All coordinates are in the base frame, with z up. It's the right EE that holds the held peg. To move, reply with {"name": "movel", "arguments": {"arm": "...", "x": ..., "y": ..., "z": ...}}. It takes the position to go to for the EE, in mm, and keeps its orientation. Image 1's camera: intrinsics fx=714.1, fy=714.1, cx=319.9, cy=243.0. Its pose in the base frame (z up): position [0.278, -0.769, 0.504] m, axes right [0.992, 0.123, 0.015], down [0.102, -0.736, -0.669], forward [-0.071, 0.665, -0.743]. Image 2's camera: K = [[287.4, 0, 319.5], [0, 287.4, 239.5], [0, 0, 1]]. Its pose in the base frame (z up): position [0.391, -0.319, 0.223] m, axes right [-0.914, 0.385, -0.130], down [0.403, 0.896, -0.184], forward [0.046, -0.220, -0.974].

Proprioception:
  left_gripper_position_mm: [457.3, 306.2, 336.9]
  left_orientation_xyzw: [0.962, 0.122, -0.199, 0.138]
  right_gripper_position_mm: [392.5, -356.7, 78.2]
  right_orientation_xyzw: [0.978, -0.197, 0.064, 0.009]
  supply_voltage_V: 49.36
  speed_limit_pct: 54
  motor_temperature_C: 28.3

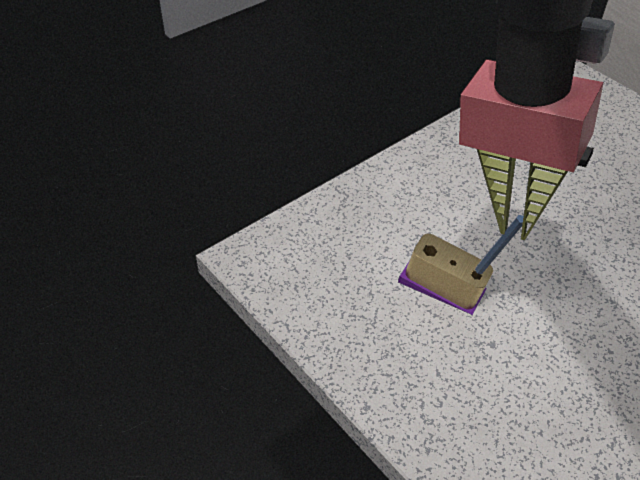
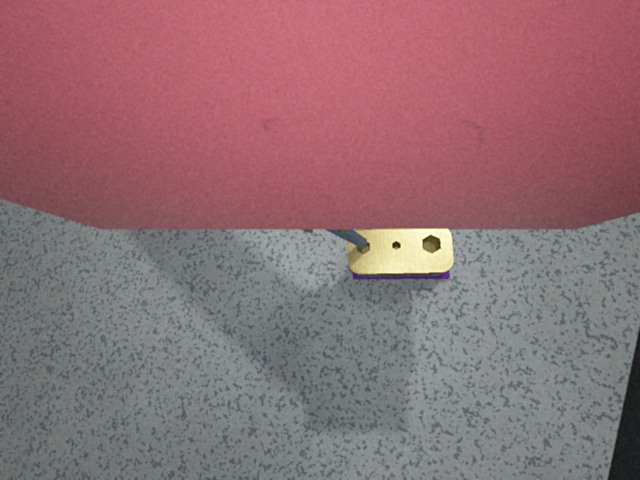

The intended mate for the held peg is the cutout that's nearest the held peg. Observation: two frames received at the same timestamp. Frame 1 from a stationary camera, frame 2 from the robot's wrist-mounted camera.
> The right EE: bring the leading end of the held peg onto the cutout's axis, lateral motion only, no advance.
{"name": "movel", "arguments": {"arm": "right", "x": 393.2, "y": -355.2, "z": 78.2}}
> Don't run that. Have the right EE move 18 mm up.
{"name": "movel", "arguments": {"arm": "right", "x": 392.5, "y": -356.7, "z": 96.2}}
